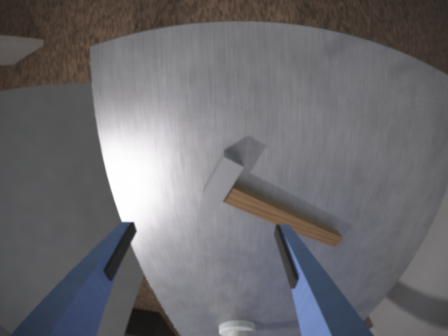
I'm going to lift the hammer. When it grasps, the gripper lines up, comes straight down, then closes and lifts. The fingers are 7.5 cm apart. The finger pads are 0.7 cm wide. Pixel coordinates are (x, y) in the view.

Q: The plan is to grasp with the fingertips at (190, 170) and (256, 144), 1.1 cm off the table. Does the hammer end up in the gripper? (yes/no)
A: no
